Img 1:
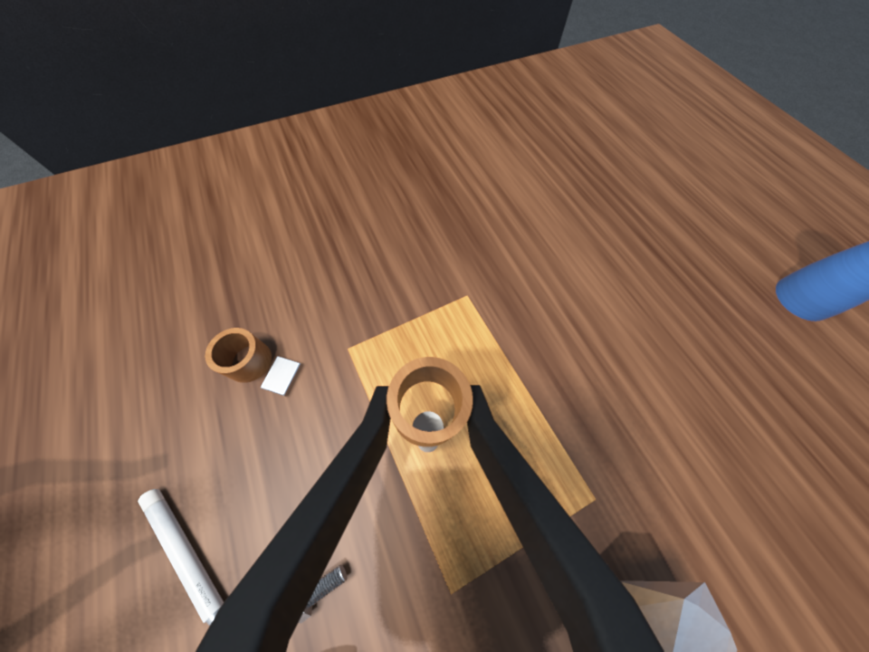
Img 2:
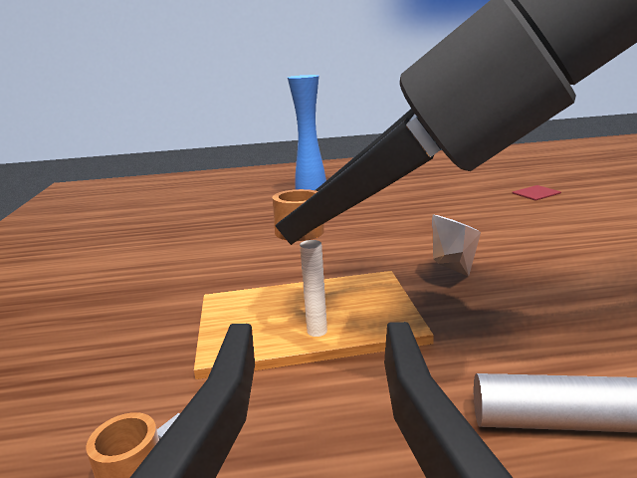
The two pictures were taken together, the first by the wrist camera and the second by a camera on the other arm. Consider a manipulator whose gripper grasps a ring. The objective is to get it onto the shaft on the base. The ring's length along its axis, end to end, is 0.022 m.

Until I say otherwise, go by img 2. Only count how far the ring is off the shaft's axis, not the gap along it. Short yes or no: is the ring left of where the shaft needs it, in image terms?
Yes

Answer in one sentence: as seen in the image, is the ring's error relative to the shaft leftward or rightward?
Its error is leftward.

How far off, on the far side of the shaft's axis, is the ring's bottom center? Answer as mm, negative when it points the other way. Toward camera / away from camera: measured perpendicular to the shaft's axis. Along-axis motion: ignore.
2.2

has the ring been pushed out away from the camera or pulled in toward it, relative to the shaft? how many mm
pushed out away from the camera, 2.2 mm

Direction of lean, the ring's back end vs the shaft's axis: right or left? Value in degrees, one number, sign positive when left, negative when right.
-2

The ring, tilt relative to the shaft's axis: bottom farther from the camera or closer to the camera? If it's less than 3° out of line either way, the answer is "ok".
ok

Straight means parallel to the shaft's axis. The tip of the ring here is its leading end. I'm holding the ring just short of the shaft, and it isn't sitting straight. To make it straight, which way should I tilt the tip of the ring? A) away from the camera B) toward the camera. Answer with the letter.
A
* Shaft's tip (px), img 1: (427, 427)
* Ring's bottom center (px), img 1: (427, 408)
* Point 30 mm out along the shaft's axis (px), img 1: (427, 415)
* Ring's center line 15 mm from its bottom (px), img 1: (429, 401)
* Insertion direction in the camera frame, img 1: [-0.02, 0.42, 0.91]
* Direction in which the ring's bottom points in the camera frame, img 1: [-0.06, 0.40, 0.91]
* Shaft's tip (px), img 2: (310, 244)
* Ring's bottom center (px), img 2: (299, 232)
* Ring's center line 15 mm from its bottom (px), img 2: (298, 207)
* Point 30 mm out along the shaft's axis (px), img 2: (307, 194)
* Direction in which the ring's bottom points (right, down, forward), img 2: [0.03, 0.94, 0.34]
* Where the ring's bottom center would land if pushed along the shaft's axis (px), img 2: (300, 243)
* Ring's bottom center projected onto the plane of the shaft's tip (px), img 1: (427, 411)
